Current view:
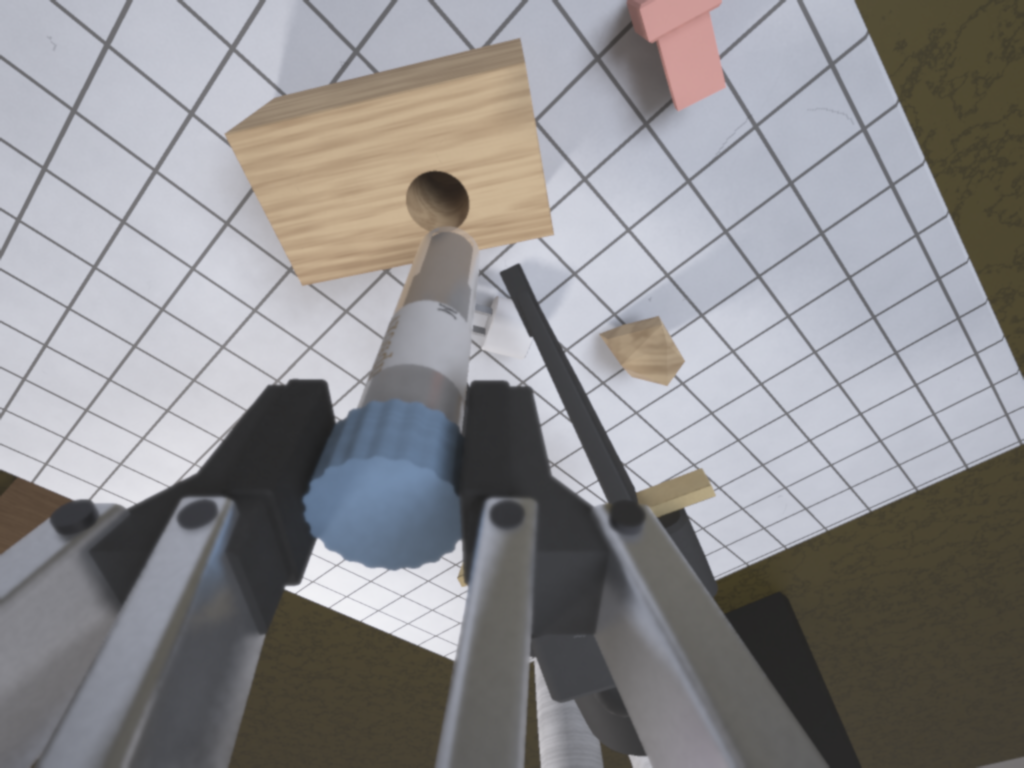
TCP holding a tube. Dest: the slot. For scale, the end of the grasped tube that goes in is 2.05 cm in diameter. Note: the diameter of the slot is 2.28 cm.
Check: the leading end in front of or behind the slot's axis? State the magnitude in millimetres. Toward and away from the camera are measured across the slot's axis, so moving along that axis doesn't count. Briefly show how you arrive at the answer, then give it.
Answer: Leading end at (449, 255), slot at (437, 203)
Gap along the axis ≈ 25.4 mm
Pushed straight in, it lands at (454, 224)
Its miss has a component of 17.1 px away from the viewer
Scale that way ≈ 2.64 px/mm
Offset = 17.1 / 2.64 = 6.5 mm
So: behind, 6.5 mm
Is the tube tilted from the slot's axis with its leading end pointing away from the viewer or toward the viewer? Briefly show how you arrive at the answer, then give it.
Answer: If it were straight, the tube would be seen about 27° from end-on
It's seen about 21° from end-on
Its rear end leans 27 - 21 = 6° toward the viewer, so its leading end points away from the viewer
So: away
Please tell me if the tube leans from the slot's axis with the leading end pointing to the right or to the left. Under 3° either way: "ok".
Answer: ok
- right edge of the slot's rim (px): (469, 210)
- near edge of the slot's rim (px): (443, 171)
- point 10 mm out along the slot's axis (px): (435, 214)
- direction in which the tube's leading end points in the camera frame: [-0.01, -0.55, 0.83]
